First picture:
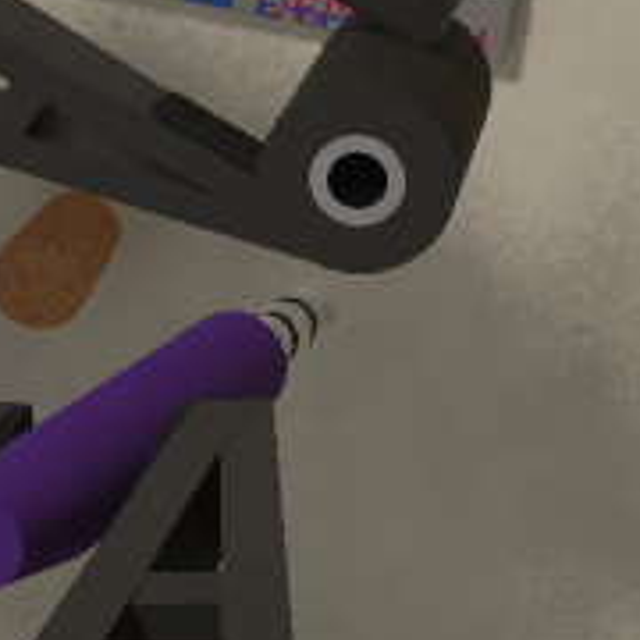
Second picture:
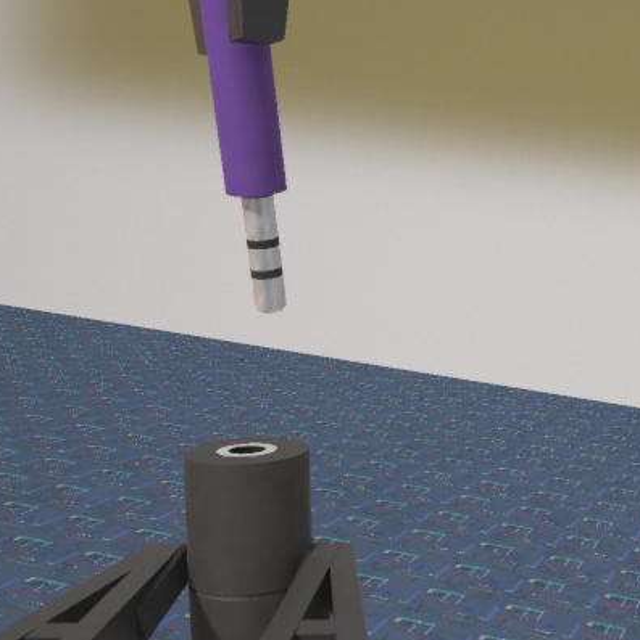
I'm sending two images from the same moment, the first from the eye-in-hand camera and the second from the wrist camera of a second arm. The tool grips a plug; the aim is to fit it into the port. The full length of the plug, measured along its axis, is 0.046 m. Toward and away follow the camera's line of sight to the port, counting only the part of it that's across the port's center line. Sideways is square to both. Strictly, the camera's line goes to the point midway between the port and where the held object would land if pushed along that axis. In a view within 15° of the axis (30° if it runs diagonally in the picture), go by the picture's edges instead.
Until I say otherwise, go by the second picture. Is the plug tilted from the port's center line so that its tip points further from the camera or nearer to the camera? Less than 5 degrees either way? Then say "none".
further
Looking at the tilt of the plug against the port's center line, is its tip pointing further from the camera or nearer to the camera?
further
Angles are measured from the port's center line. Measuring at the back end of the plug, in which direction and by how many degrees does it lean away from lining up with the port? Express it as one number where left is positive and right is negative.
+5°
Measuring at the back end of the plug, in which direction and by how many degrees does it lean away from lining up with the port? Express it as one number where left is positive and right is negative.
+5°
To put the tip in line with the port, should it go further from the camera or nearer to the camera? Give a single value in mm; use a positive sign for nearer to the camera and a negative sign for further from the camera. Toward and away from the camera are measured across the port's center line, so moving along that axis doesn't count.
0.5
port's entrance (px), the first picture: x=357, y=180
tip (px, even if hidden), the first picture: x=312, y=308
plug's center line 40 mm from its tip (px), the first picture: x=37, y=504
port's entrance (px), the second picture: x=247, y=450
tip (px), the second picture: x=271, y=310
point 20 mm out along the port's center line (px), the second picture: x=240, y=278
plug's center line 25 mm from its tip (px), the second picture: x=244, y=90
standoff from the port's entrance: 16.2 mm
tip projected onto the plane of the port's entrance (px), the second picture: x=276, y=447
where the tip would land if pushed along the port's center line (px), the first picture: x=352, y=223
